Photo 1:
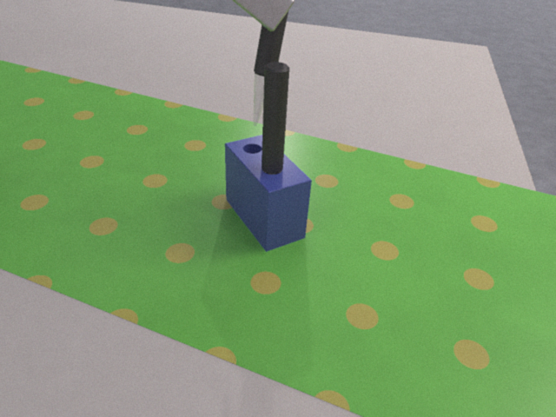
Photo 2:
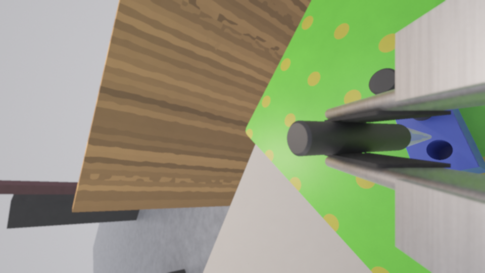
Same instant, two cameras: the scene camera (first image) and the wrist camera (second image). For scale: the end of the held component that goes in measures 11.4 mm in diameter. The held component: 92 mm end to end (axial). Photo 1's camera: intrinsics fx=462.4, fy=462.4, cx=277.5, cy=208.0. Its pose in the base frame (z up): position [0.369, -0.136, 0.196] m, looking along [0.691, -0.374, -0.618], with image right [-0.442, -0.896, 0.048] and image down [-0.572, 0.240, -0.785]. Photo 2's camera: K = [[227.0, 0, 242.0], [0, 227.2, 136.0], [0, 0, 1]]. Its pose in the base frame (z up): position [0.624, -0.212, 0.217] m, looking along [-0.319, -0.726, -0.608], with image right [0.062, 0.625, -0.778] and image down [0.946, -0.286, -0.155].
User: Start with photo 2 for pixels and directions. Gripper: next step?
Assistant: Swing the held component's back end 12 deg right and 7 deg toward the top of the picture, pivoting on its tip. Move the held component 4.8 mm toward the bottom of the picture. Then slide it straight in.
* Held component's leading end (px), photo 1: (255, 125)
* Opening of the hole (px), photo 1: (252, 148)
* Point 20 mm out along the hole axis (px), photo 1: (252, 119)
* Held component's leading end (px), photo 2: (429, 136)
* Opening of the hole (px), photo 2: (439, 149)
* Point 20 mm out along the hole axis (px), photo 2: (429, 145)
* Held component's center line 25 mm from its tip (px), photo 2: (403, 137)
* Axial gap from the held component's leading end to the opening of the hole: 18.7 mm
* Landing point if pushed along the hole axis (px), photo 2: (437, 141)
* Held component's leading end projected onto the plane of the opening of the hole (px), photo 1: (254, 152)
